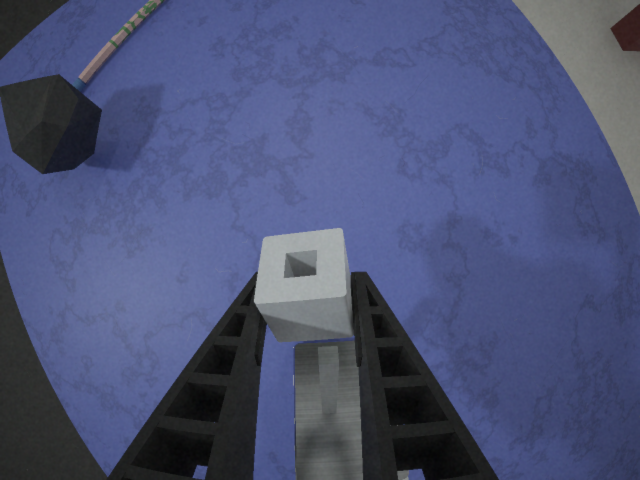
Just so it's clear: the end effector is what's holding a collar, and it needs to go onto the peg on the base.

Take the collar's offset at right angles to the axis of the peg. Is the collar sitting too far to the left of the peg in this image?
Yes
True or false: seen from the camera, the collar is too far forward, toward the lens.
False
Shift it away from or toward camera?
Toward
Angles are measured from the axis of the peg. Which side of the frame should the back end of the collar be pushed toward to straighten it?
Right
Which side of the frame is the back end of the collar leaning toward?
Left
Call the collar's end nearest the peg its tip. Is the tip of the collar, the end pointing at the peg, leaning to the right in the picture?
Yes
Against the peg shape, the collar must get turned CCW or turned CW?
CCW
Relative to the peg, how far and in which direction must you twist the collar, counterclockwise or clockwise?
Twist it 3° counterclockwise.
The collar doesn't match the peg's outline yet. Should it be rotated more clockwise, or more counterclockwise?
It should be rotated more counterclockwise.
